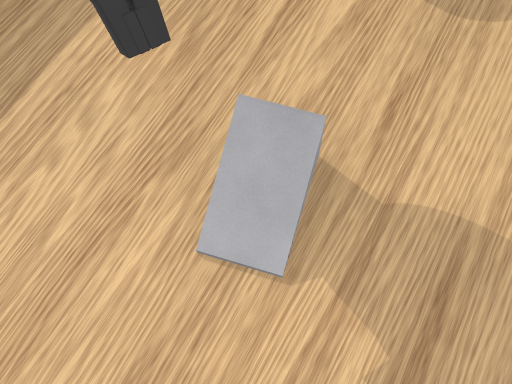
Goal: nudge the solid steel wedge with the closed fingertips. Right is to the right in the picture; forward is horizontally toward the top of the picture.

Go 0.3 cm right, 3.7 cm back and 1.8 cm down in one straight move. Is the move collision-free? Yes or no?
Yes
